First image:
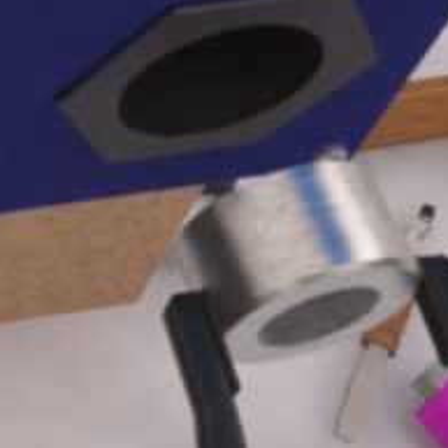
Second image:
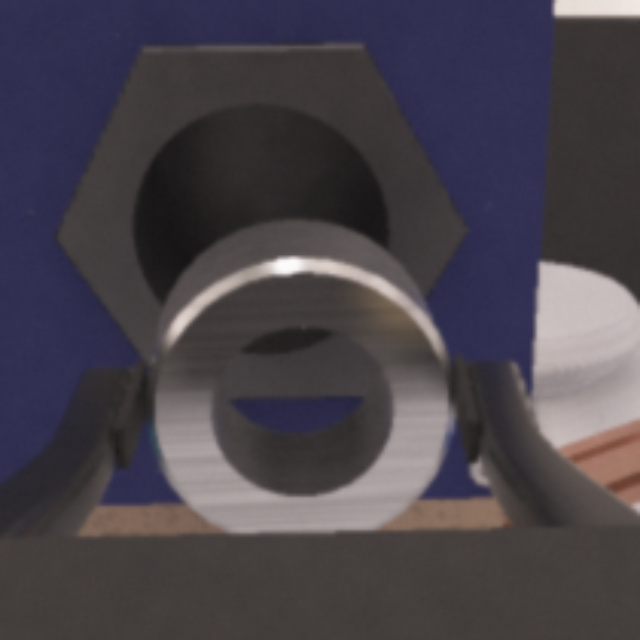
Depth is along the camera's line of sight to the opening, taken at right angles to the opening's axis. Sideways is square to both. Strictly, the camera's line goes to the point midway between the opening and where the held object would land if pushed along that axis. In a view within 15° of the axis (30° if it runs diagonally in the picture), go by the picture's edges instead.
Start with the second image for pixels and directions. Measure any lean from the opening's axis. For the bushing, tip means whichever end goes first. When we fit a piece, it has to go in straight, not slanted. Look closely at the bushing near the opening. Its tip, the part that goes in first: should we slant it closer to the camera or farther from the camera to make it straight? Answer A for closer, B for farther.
A

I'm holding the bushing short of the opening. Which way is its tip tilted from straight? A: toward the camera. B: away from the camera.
B

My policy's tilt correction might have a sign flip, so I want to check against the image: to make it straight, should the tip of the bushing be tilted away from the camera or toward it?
The tip should be tilted toward the camera.

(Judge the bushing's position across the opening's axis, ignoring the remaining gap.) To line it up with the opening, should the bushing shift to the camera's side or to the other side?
the camera's side

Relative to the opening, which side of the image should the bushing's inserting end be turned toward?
Right

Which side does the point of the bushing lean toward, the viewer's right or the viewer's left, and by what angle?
The viewer's left, 3°

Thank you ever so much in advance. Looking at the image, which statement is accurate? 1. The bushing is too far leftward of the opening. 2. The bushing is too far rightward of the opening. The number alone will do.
2

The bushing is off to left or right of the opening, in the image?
Right
